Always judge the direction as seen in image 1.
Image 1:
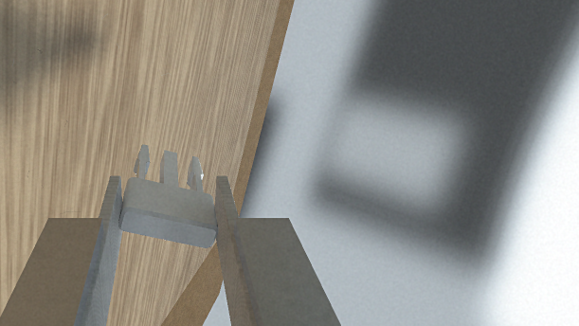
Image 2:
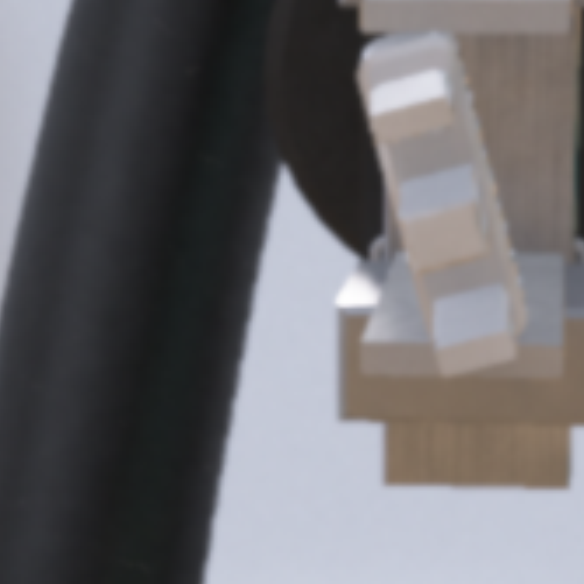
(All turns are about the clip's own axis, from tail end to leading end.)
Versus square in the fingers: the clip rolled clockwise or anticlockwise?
Clockwise
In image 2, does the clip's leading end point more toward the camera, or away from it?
Toward
